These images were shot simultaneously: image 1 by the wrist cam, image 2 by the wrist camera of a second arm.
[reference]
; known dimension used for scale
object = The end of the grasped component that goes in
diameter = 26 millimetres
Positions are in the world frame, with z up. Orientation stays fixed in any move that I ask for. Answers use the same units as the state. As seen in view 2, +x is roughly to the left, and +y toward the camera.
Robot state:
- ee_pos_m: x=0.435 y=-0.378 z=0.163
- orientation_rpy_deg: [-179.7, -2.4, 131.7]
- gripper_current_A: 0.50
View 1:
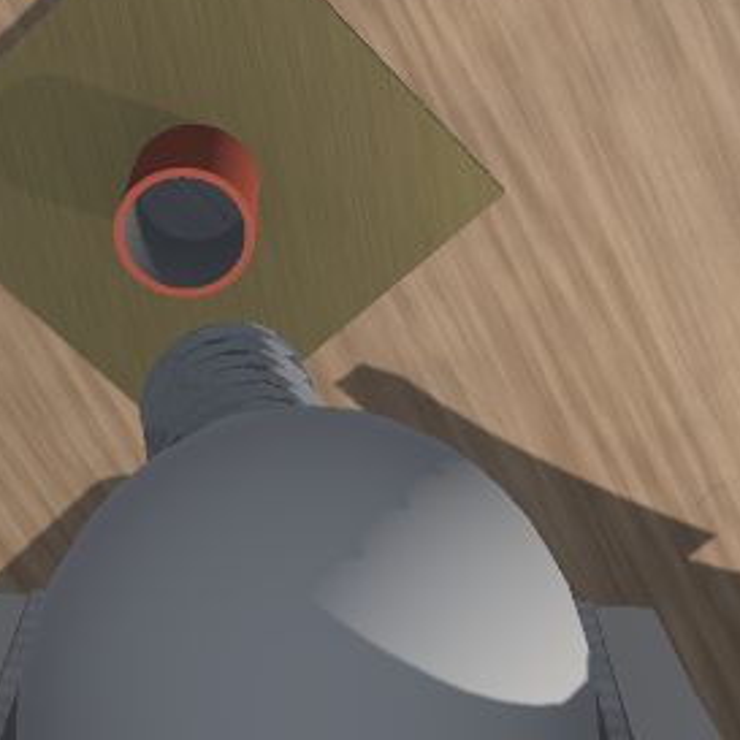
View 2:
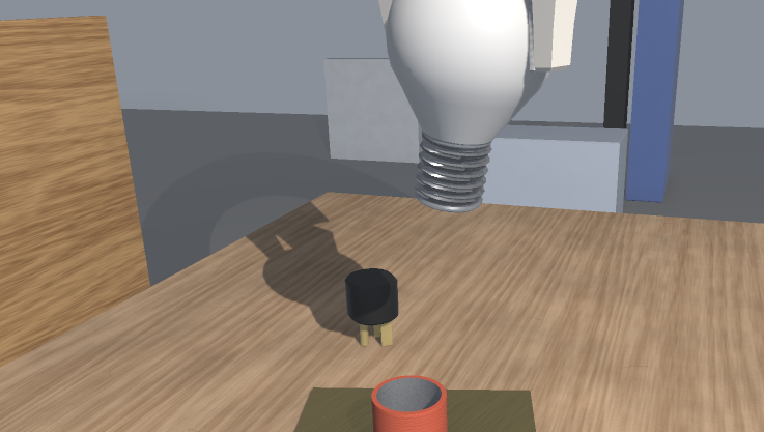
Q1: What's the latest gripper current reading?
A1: 0.50 A
